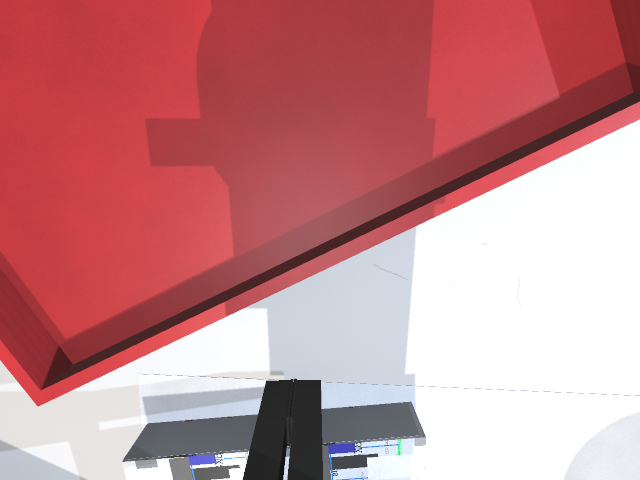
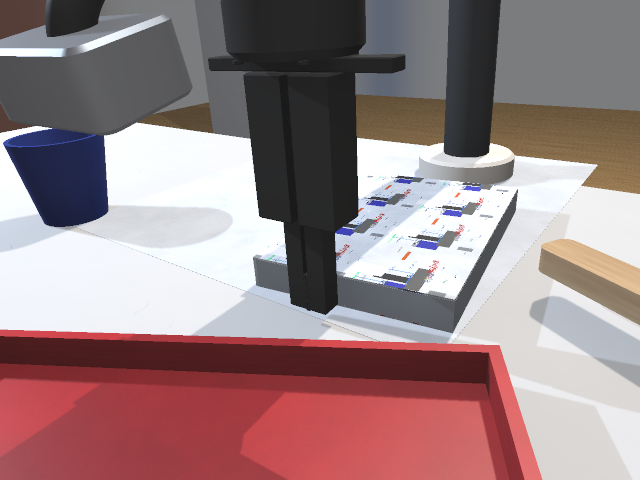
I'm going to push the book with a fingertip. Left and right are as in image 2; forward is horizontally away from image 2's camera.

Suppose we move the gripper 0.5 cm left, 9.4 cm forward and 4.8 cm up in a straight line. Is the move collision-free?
No.
